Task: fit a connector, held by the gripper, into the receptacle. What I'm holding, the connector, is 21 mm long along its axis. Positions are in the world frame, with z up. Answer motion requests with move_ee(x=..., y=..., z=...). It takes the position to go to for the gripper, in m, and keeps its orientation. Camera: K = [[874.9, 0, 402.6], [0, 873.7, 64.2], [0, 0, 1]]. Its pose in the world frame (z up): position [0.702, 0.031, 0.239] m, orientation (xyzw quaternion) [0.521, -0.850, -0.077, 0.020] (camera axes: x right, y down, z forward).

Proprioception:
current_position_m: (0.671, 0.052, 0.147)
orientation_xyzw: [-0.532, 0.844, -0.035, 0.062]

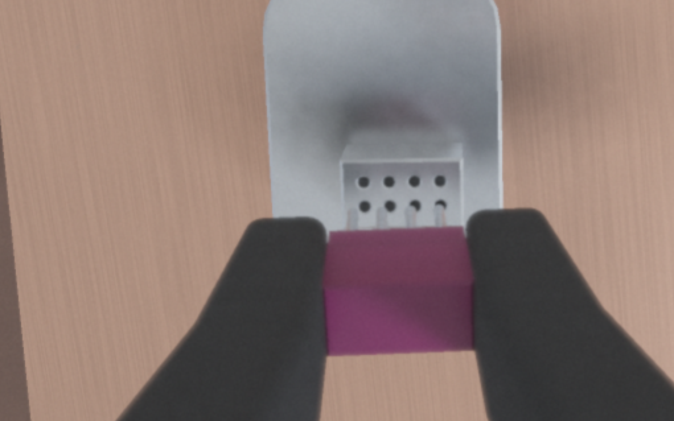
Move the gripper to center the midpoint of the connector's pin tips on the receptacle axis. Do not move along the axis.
move_ee(x=0.671, y=0.052, z=0.147)
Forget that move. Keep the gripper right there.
move_ee(x=0.671, y=0.052, z=0.147)
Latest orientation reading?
[-0.532, 0.844, -0.035, 0.062]
